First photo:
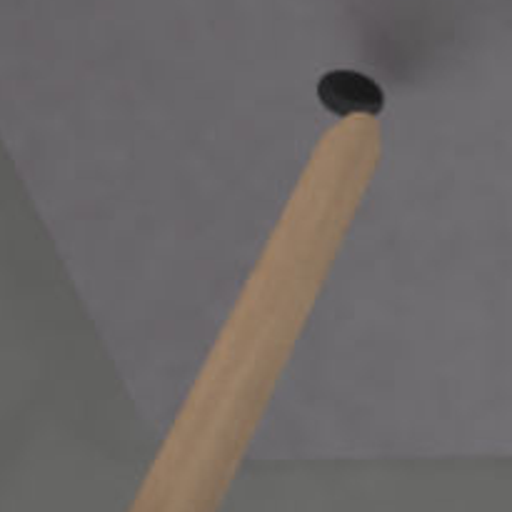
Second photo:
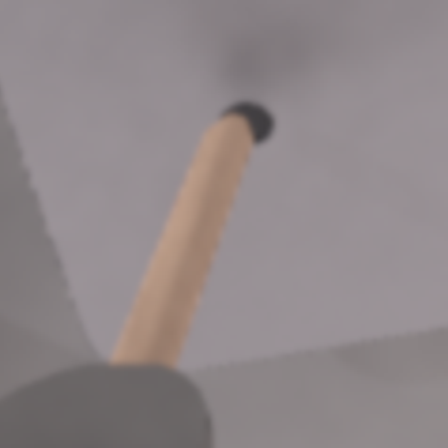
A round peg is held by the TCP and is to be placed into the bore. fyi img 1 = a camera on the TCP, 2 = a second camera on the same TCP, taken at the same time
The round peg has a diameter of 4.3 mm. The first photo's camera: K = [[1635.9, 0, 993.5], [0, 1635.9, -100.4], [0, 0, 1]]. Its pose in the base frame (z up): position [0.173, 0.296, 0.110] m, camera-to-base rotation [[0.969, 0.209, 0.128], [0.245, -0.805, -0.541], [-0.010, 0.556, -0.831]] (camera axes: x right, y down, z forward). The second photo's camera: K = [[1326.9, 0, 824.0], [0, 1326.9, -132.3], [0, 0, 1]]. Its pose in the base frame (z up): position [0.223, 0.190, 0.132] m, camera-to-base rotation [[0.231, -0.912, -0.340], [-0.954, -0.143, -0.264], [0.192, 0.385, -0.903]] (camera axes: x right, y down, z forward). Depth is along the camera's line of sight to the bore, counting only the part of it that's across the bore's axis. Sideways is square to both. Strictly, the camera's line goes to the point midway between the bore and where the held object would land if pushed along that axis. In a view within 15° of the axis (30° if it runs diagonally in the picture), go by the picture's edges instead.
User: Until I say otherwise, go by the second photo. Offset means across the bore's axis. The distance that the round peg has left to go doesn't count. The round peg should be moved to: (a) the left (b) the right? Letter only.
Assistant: b

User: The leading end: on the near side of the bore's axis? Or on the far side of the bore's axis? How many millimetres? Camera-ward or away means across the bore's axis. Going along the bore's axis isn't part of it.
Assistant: 1.8 mm to the near side

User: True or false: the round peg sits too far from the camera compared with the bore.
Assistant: False
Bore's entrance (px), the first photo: (350, 95)
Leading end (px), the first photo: (362, 124)
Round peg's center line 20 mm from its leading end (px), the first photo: (259, 336)
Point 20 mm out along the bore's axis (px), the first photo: (247, 296)
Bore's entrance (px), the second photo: (247, 124)
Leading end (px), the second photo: (233, 126)
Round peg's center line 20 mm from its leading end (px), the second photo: (180, 266)
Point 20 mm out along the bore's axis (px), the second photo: (198, 259)
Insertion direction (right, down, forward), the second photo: [-0.19, -0.38, 0.90]
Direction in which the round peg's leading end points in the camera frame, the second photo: [-0.19, -0.38, 0.90]
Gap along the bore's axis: 3.5 mm
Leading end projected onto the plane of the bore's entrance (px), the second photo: (241, 105)
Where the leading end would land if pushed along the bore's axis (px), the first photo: (377, 93)
